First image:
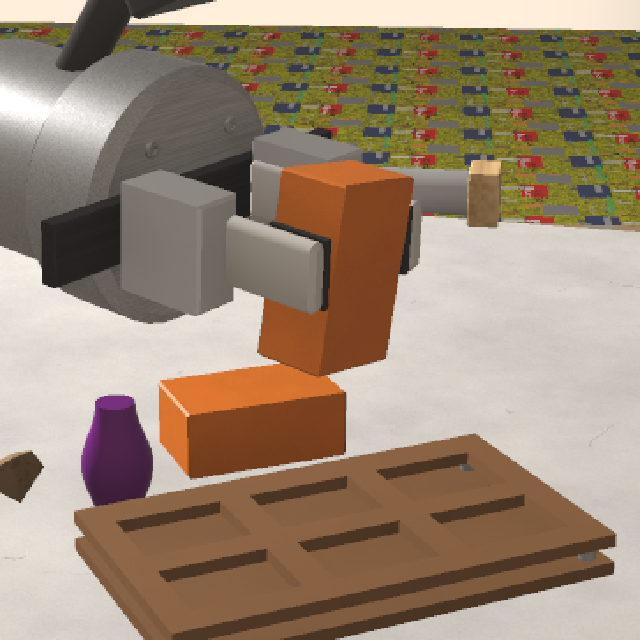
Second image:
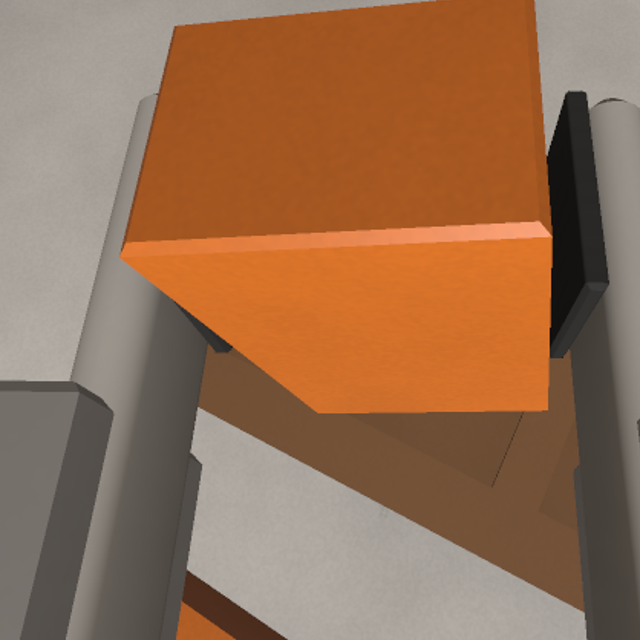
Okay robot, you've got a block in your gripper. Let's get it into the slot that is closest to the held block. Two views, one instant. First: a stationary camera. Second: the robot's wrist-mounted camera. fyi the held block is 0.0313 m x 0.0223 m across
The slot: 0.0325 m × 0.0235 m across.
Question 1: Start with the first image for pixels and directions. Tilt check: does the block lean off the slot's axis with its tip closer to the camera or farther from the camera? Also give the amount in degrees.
4° closer

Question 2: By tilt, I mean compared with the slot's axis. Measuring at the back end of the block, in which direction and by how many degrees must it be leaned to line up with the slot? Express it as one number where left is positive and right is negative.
+7°

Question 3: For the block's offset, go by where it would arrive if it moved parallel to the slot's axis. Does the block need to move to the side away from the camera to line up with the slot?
No

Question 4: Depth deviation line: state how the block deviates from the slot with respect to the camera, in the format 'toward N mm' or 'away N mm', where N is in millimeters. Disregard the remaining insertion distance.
away 1.0 mm

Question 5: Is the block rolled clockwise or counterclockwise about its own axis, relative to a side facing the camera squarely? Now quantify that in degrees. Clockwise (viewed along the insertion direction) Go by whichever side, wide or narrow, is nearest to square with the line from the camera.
36° clockwise

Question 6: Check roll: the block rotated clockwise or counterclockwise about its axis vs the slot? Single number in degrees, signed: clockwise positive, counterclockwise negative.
-25
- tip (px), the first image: [322, 358]
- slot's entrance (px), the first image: [316, 501]
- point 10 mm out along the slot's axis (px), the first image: [316, 470]
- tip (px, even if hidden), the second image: [432, 334]
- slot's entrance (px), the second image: [441, 393]
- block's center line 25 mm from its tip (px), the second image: [401, 264]
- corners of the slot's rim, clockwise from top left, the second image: [395, 309], [538, 376], [492, 488], [342, 411]
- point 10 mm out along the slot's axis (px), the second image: [441, 384]
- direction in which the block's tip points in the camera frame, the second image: [0.15, 0.46, 0.87]
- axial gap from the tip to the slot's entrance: 44.8 mm
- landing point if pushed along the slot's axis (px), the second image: [433, 392]
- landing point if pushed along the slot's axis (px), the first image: [320, 499]
